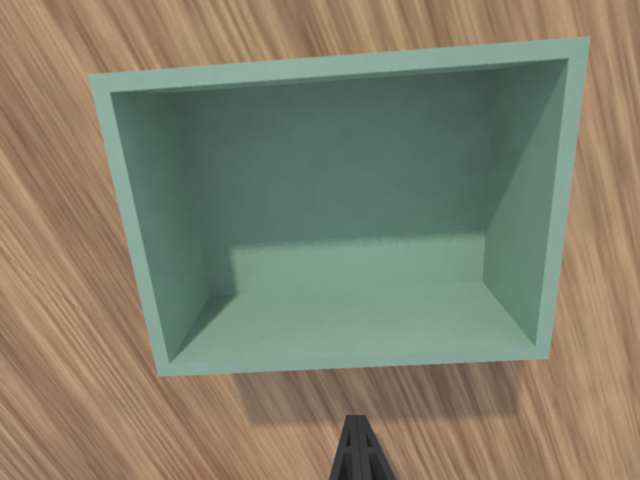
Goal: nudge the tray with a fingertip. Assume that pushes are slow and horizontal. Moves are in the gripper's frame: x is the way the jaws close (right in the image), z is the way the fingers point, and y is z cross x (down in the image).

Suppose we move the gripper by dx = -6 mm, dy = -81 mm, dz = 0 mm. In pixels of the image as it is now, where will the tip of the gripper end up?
[342, 213]

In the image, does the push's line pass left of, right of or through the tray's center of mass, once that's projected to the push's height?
Through it

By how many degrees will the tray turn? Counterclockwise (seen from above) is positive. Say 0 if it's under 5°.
0
